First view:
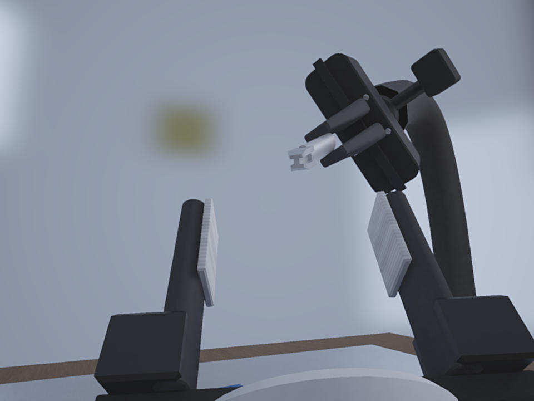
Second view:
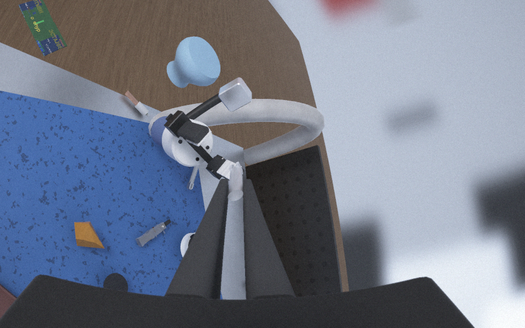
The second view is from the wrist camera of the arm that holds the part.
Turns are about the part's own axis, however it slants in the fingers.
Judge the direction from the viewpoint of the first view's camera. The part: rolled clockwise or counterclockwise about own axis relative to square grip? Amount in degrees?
Clockwise, 26 degrees
